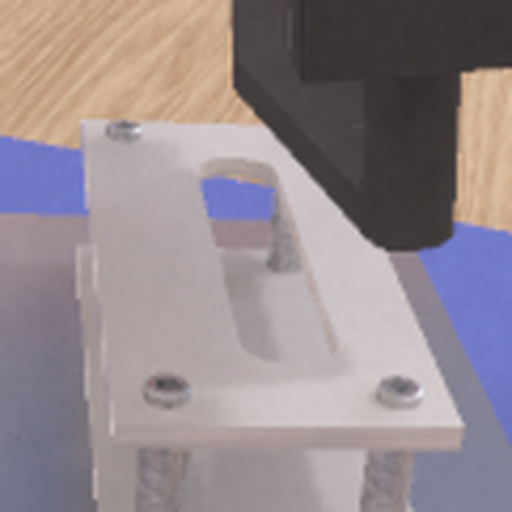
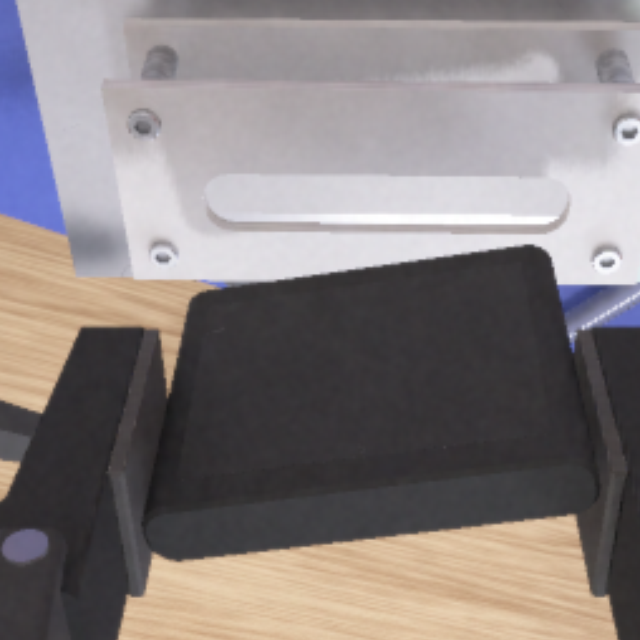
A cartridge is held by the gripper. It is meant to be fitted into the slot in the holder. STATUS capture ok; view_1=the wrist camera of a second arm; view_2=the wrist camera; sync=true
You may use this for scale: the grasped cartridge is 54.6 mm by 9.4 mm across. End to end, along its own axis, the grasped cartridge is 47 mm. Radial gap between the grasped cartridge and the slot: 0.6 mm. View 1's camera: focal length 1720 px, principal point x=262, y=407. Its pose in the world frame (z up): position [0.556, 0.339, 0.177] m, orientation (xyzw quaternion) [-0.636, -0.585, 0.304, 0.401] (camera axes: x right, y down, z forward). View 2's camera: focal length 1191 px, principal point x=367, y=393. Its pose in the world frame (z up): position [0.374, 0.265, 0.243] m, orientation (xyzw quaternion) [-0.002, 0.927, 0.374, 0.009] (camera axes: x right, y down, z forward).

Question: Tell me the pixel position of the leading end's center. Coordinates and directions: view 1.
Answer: x=332, y=157
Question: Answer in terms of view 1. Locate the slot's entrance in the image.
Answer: x=260, y=248
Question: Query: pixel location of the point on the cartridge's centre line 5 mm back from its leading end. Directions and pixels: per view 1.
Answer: x=332, y=115
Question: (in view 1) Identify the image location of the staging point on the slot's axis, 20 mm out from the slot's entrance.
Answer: x=275, y=83
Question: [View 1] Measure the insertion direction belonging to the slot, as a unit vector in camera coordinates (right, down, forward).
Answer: [-0.08, 0.87, 0.49]
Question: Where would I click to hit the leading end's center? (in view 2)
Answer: x=368, y=291
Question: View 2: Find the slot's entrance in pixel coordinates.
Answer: x=386, y=204
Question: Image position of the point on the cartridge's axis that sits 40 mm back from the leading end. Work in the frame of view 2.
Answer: x=367, y=473
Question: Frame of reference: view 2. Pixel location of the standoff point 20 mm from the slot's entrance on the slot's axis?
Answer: x=385, y=287
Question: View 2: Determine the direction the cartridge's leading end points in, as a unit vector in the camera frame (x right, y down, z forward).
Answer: [0.00, -0.62, 0.78]
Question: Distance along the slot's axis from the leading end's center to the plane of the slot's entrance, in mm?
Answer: 12.5 mm
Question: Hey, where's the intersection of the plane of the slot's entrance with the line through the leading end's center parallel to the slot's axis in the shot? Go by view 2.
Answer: x=370, y=241
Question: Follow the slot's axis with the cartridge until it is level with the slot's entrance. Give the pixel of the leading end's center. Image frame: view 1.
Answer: x=321, y=258
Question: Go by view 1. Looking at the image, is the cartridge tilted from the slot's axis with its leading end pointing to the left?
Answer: no
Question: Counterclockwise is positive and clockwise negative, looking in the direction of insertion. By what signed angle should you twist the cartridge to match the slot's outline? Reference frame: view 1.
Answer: -10°
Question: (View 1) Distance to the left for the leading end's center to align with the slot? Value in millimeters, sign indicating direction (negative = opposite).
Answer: +7.2
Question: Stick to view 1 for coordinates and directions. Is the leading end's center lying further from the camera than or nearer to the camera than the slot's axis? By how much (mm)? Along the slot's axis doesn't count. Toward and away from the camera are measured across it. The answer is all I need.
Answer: nearer, 1.2 mm
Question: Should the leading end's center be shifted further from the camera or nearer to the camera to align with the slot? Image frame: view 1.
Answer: further
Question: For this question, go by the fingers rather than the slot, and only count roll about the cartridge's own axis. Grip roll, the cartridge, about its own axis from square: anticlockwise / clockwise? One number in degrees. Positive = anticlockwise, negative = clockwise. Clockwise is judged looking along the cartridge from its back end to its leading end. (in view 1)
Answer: +10
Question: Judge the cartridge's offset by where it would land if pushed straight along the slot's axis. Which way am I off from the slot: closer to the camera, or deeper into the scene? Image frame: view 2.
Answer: Deeper into the scene.
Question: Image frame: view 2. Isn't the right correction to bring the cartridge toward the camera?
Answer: Yes
